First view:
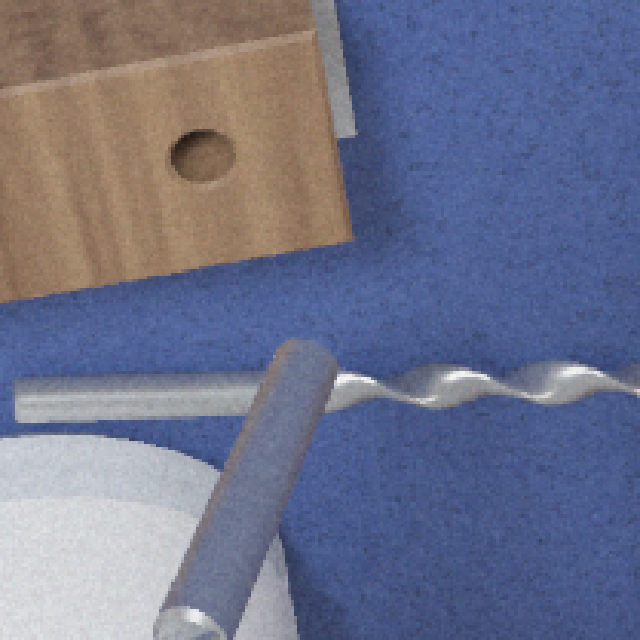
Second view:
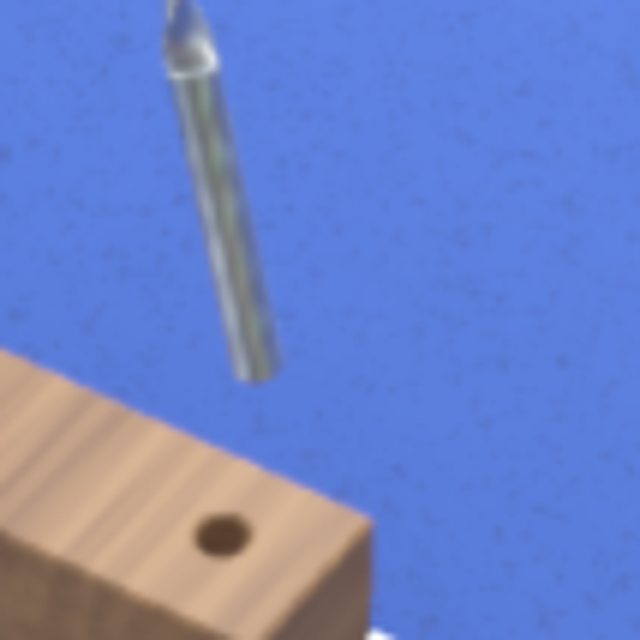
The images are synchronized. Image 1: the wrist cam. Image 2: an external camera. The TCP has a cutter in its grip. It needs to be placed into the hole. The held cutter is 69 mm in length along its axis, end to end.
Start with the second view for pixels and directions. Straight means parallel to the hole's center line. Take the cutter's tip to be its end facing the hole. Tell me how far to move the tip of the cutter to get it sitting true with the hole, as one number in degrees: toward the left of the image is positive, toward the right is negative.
12°
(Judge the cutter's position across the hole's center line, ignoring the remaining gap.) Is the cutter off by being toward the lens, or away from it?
Toward the lens, 4.1 mm.
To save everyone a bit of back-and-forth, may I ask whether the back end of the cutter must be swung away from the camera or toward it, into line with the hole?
Toward
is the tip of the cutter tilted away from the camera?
no
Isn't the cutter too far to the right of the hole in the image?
Yes
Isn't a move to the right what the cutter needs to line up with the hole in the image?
No
